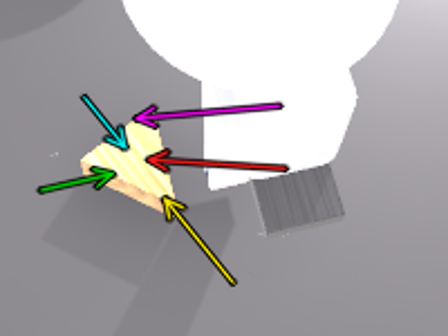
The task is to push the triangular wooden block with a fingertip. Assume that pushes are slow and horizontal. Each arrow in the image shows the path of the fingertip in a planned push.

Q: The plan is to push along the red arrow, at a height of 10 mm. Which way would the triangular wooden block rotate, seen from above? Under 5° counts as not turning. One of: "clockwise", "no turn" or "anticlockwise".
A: no turn
